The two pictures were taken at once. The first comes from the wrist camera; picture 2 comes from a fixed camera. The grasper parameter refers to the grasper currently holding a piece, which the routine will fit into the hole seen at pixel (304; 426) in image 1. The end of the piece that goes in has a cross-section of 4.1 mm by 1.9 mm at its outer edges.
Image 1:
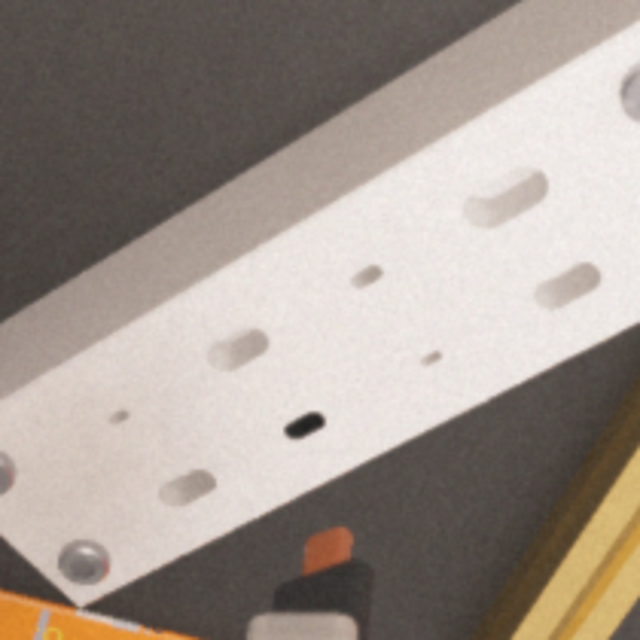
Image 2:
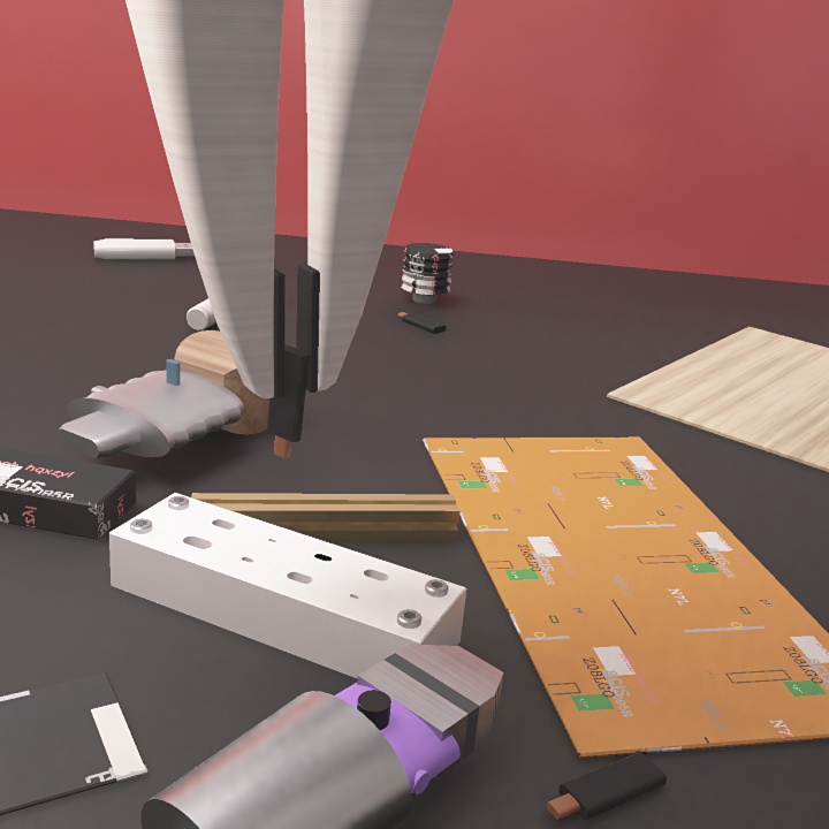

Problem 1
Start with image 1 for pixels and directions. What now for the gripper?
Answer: Swing the piece's rear end 3° right and 2° toward the camera, pivoting on its tip. Roll it 4° counterclockwise, as seen from its rear end. Move the piece 2.7 mm left and 10.7 mm away from the camera. Then guide it straight in.
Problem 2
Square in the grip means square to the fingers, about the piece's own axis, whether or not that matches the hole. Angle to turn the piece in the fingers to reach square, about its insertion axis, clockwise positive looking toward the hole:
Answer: +31°
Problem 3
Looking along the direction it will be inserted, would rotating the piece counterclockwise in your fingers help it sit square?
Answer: No
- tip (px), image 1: [329, 539]
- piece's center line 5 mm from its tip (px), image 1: [324, 582]
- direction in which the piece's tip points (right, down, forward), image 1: [0.07, -0.75, 0.66]
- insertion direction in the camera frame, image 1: [0.03, -0.73, 0.69]
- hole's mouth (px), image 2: [323, 557]
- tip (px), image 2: [281, 454]
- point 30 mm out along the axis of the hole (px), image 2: [329, 445]
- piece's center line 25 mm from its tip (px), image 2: [291, 354]
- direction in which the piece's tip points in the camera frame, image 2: [-0.14, 0.90, 0.40]
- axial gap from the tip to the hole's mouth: 27.9 mm
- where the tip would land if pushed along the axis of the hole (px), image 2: [277, 559]
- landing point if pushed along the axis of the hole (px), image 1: [338, 337]
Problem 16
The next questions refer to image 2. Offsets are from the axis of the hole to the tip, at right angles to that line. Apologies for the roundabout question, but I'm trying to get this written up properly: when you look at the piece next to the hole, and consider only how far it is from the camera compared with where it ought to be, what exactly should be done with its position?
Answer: Move it farther from the camera
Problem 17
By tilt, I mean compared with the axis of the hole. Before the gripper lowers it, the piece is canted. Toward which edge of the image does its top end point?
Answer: Right
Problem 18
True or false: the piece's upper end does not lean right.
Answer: false
